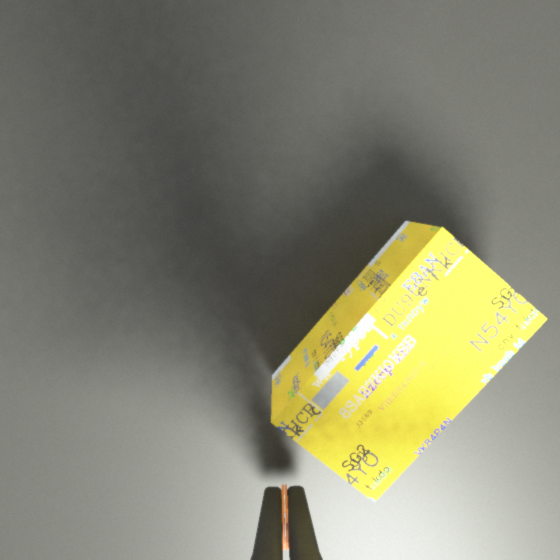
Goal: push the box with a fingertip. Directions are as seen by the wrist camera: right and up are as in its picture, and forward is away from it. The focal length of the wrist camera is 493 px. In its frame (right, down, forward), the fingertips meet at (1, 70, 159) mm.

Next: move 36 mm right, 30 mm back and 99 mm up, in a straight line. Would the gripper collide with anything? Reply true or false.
true
